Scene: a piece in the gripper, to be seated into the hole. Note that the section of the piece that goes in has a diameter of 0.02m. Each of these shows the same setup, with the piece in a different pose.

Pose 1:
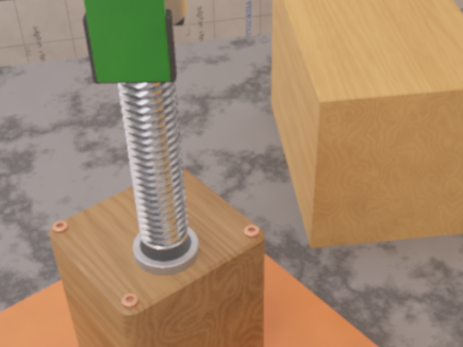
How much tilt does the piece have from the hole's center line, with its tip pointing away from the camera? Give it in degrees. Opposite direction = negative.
0
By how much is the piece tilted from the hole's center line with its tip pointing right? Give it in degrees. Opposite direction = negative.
0
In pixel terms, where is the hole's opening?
[165, 243]

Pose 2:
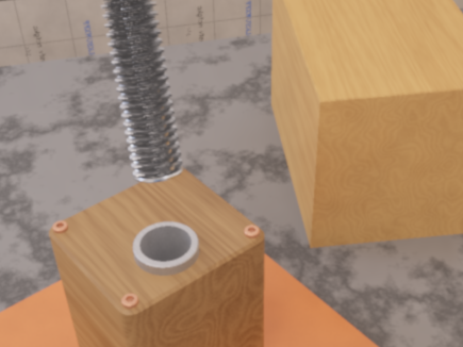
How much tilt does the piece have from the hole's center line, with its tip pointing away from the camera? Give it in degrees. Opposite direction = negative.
-21
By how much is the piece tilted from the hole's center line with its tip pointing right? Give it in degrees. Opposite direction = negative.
+3
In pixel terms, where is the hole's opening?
[165, 243]

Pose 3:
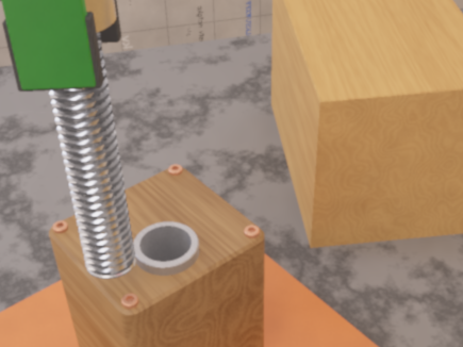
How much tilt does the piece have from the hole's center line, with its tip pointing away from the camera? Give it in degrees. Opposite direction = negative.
-7
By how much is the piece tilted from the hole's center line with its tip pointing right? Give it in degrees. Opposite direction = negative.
0
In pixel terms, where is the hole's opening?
[165, 243]

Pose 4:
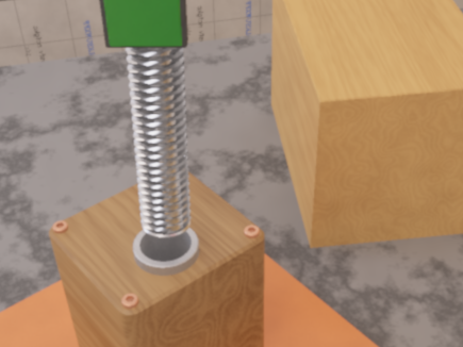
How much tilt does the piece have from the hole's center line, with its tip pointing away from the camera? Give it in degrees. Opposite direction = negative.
-7
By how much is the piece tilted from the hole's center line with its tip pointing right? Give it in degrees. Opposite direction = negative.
-2
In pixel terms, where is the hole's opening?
[165, 243]

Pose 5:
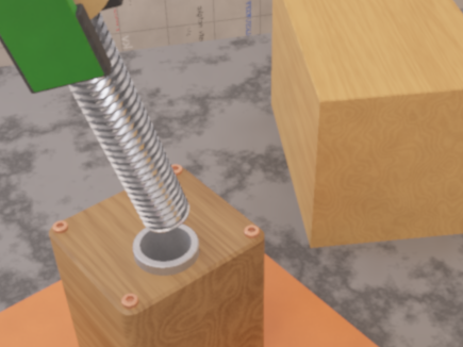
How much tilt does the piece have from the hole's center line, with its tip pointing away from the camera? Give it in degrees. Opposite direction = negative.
+4
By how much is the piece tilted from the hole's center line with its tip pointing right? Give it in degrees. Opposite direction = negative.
+15
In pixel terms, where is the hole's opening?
[165, 243]

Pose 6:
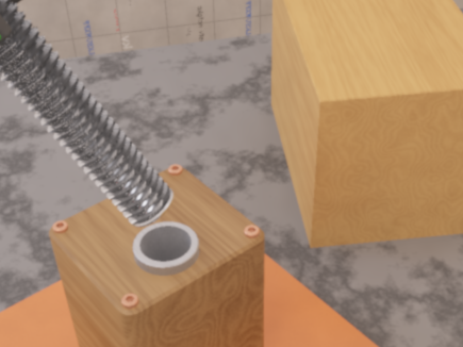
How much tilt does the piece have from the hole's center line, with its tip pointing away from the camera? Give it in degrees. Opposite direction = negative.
-10
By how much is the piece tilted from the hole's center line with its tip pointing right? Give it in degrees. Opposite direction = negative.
+30
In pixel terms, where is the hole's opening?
[165, 243]

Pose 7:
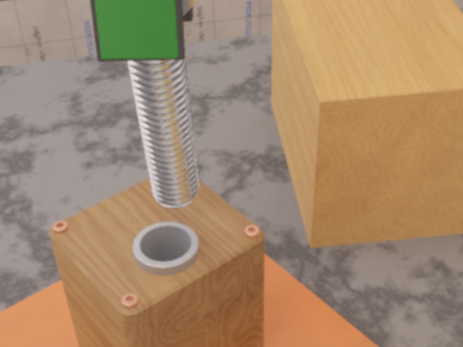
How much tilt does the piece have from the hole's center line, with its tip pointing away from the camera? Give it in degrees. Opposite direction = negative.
+11
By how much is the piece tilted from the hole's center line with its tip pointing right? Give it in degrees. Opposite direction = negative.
+2
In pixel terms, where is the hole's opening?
[165, 243]

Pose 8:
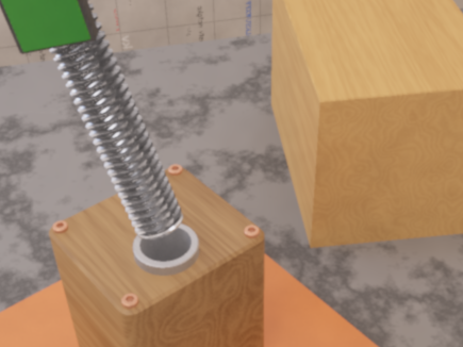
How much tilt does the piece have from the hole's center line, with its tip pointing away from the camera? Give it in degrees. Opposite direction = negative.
-15
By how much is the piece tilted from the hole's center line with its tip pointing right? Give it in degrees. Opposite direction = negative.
+16
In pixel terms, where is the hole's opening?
[165, 243]
